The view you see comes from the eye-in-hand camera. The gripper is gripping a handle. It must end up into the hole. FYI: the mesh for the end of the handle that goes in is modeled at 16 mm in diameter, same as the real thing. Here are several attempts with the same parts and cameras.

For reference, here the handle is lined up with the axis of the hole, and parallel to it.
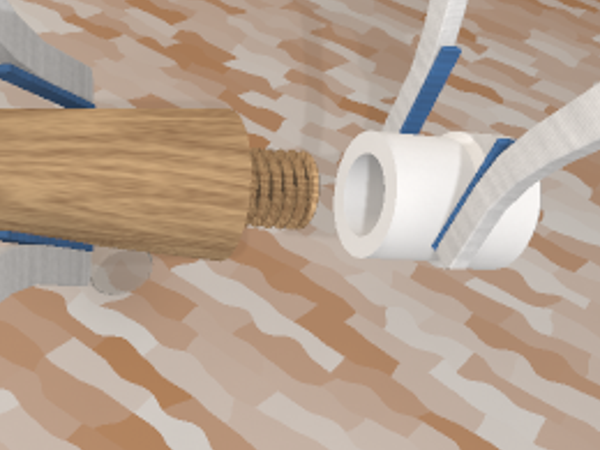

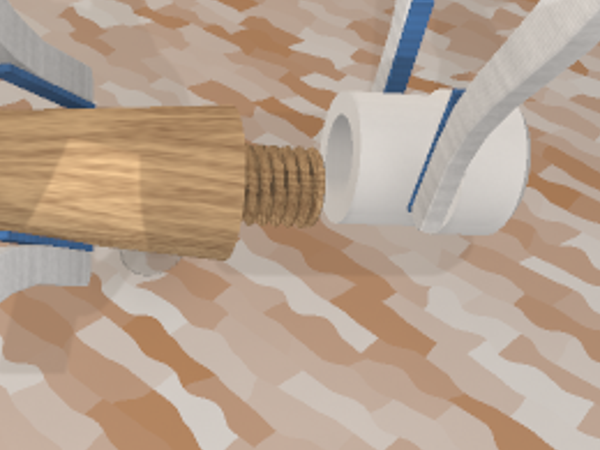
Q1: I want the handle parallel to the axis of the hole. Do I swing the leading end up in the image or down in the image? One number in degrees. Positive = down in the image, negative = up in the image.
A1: -1

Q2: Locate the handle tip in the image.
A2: (313, 188)

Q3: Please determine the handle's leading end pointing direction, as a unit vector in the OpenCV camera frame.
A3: [0.98, 0.02, 0.21]

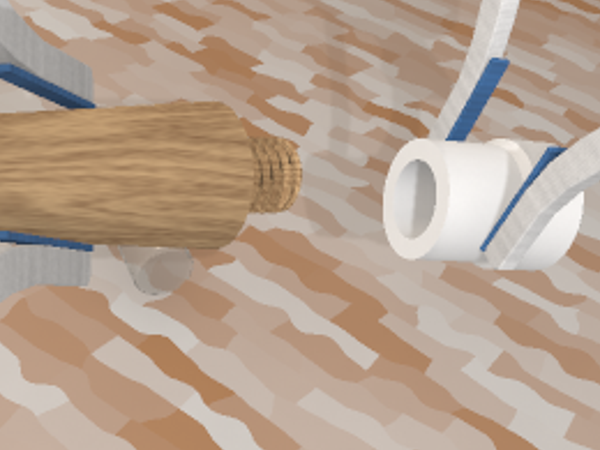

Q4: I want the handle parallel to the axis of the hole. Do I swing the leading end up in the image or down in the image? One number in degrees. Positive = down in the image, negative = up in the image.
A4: 4

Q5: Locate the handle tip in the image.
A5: (280, 175)

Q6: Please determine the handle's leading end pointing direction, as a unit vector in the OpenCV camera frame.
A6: [0.85, -0.09, 0.52]

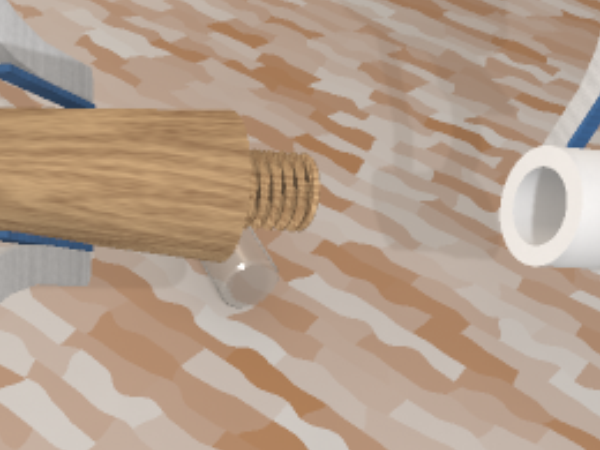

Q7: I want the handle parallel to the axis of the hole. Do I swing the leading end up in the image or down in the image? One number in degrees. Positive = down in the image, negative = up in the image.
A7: 0

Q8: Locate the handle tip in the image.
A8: (304, 193)

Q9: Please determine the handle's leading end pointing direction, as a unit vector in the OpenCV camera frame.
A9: [0.95, 0.02, 0.32]

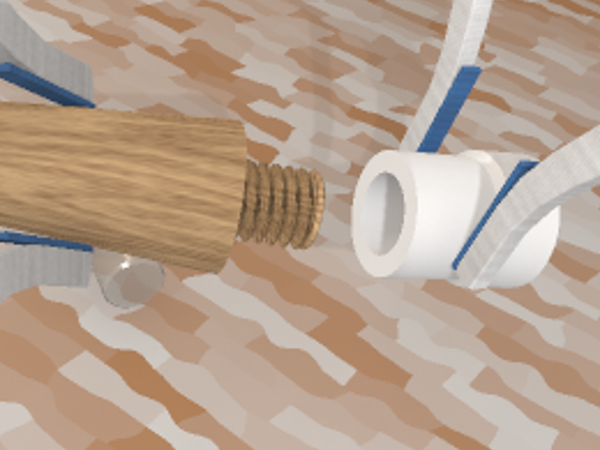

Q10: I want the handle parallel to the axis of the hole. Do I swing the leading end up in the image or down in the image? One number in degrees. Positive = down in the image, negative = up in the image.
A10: -5

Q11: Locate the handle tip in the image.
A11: (311, 210)

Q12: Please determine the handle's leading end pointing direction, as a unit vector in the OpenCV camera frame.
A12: [0.97, 0.12, 0.20]

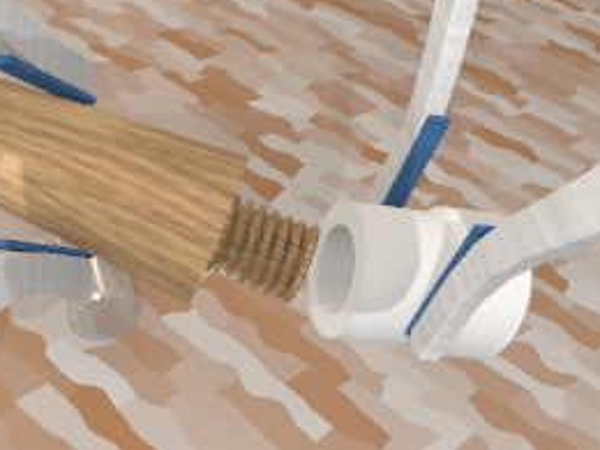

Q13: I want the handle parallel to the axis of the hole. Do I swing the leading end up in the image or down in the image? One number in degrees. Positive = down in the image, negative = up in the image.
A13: -16

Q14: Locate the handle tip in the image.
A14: (303, 265)

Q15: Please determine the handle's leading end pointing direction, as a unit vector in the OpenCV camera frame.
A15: [0.93, 0.37, 0.06]

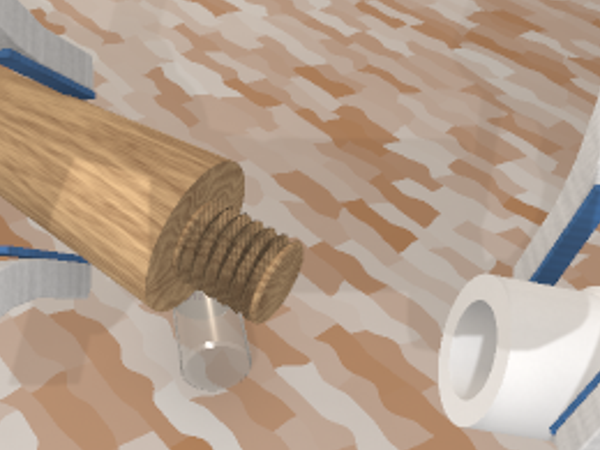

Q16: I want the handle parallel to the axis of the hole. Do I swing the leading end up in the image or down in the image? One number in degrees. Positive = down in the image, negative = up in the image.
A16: -19

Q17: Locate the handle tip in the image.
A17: (280, 285)

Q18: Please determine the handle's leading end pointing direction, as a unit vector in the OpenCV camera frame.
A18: [0.81, 0.48, -0.33]

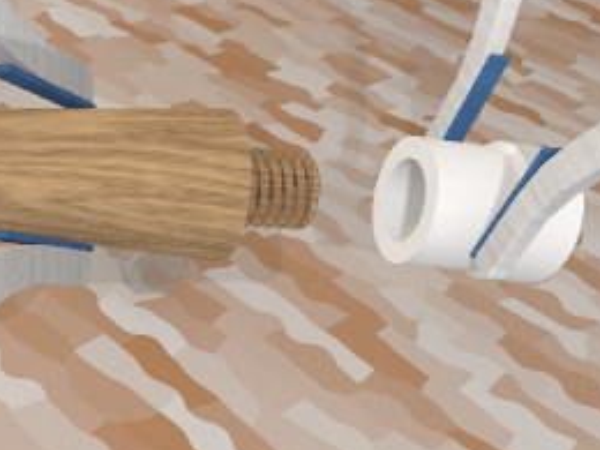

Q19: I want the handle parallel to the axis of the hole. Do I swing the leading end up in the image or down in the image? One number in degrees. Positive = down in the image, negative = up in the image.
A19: 3

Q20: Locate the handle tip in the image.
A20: (303, 191)

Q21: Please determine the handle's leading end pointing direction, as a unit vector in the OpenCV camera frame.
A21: [0.94, 0.01, 0.33]
